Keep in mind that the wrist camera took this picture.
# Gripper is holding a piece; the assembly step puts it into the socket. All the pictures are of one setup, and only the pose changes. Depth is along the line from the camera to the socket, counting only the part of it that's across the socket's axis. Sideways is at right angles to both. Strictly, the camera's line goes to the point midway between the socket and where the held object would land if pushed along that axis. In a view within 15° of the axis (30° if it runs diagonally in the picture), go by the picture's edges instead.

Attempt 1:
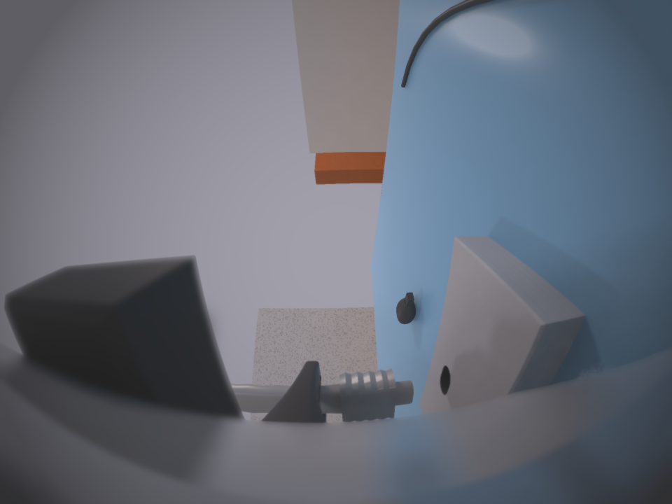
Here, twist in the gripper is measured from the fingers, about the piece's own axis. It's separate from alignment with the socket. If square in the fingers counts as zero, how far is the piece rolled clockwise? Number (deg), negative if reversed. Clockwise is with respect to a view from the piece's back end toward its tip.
0
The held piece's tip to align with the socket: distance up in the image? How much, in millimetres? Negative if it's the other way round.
2.4
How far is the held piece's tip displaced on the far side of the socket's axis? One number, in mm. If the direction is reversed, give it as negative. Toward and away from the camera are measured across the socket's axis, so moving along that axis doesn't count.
4.5
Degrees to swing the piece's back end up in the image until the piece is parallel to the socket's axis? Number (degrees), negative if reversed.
3
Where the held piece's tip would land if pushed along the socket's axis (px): (441, 388)
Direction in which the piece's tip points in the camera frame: [1.00, -0.07, 0.00]

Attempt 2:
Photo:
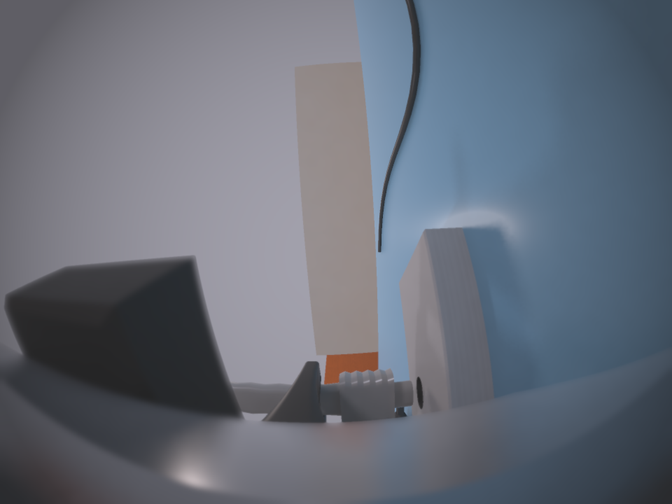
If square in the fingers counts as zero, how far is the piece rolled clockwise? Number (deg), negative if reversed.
-22
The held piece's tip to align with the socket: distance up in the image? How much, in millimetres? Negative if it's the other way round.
-0.3
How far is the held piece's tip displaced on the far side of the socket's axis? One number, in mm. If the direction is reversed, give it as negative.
2.4
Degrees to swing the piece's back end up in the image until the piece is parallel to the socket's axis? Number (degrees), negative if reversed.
0
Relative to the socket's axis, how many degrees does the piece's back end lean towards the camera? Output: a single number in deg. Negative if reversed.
-1
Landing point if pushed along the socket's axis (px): (417, 392)
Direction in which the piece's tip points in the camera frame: [1.00, -0.07, -0.03]

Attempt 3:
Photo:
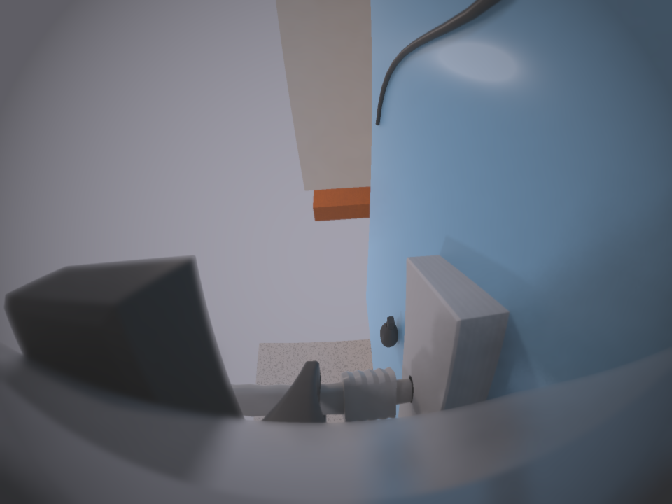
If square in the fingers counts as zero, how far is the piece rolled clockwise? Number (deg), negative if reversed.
-21
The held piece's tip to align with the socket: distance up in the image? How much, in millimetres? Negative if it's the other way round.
0.2
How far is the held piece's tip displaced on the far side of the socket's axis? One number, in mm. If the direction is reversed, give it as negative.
-0.2
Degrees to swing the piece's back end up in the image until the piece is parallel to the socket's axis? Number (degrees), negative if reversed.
2
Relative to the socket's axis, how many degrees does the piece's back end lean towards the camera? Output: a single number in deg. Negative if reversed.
8
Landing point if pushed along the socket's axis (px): (410, 390)
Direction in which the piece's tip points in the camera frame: [0.99, -0.02, 0.12]

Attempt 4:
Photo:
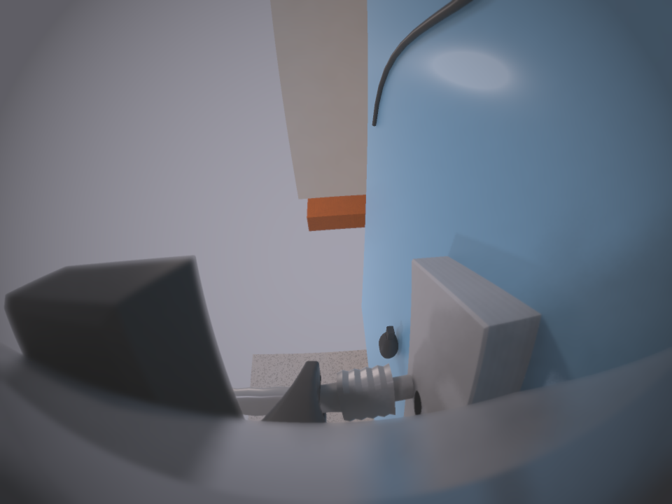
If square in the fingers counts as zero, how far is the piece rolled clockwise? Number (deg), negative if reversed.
0
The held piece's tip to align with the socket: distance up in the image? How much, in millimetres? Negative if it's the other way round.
-6.6
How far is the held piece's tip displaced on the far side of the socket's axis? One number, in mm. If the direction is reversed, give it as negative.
2.4
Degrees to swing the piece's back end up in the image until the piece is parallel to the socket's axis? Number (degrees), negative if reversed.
3
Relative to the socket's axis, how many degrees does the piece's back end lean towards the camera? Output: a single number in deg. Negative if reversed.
-5
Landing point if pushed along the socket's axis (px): (413, 386)
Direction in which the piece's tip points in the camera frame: [0.99, -0.15, -0.04]

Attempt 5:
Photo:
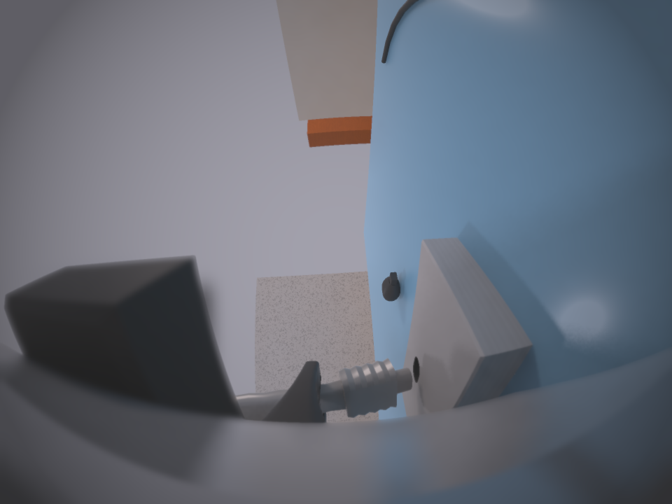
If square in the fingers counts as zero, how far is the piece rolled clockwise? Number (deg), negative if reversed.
1
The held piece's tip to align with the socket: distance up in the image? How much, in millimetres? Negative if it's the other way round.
2.7
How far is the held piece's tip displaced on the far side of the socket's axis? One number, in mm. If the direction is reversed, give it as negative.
-1.6
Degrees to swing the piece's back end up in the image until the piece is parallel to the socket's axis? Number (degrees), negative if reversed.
9
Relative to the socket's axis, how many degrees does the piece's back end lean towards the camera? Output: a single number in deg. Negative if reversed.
6
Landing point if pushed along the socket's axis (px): (418, 377)
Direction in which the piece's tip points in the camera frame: [0.98, -0.15, 0.14]

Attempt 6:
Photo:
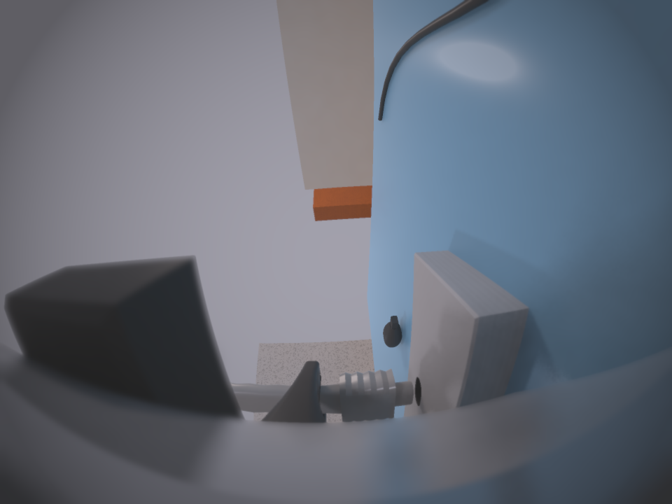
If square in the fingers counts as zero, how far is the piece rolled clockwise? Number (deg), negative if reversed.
0
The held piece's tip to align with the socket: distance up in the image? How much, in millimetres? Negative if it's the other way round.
0.0
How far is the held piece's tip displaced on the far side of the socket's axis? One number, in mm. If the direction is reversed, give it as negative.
0.0
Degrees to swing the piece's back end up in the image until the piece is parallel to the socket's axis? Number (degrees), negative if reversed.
0
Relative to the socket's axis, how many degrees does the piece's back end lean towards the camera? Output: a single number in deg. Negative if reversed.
0
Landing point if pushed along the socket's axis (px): (417, 391)
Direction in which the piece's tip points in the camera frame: [1.00, -0.06, -0.02]

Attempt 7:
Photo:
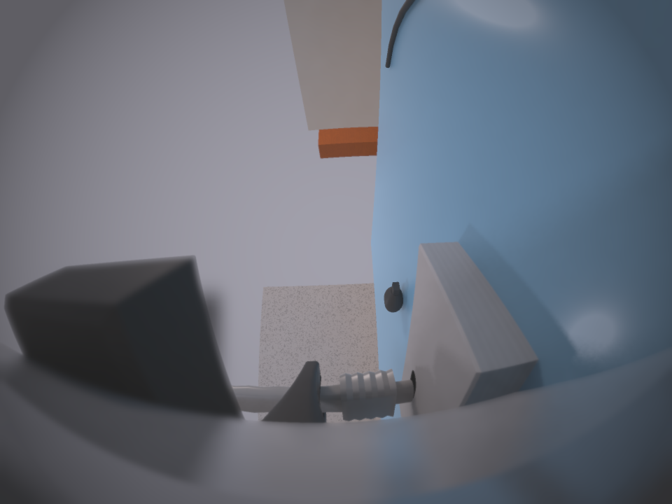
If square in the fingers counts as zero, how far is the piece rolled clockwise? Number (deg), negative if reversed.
10
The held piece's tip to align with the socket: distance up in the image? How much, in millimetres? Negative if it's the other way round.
2.1
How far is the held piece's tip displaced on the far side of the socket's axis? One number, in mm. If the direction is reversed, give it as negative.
1.9
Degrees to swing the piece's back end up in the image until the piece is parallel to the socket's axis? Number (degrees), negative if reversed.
3
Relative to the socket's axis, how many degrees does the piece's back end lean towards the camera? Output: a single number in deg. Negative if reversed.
2
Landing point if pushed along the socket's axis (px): (412, 390)
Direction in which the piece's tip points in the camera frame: [1.00, -0.07, 0.01]
